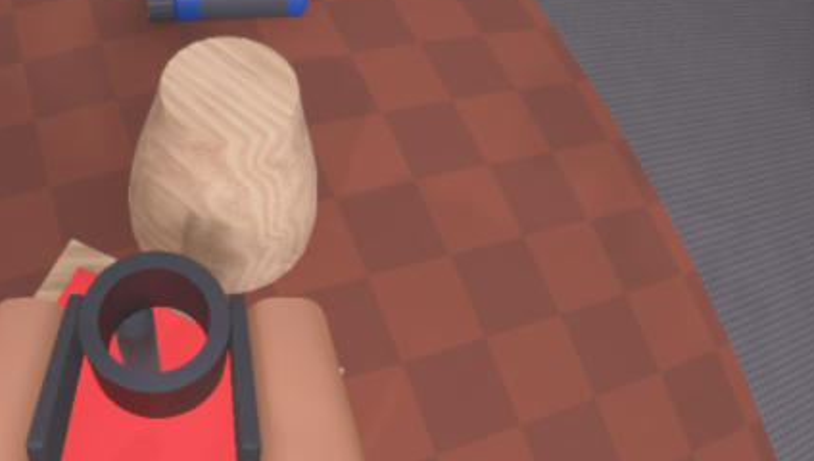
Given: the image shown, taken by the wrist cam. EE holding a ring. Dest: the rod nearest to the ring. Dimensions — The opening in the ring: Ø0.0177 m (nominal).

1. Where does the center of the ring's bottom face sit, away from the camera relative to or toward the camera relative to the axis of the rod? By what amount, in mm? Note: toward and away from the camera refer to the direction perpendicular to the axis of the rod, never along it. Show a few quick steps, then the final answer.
Bottom at [158, 353], rod at [131, 314]
Gap along the axis ≈ 0.2 mm
Pushed straight on, it lands at [158, 353]
Its miss has a component of 43.4 px toward the camera
Scale that way ≈ 5.23 px/mm
Offset = 43.4 / 5.23 = 8.3 mm
Final answer: toward, 8.3 mm

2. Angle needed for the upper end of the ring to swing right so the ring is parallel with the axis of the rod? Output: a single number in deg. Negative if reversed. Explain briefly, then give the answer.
Bottom at [158, 353]
10 mm back along its center line: [155, 332]
If it were straight, that would be at [155, 332]
The difference has a component of 0.0 px left
At about 6.13 px/mm, that's 0.0 / 6.13 = 0.0 mm
Its upper end leans asin(0.0 / 10) = 0° that way
Final answer: 0
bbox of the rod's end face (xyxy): [119, 302, 144, 326]
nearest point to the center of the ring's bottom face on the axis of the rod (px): [131, 314]
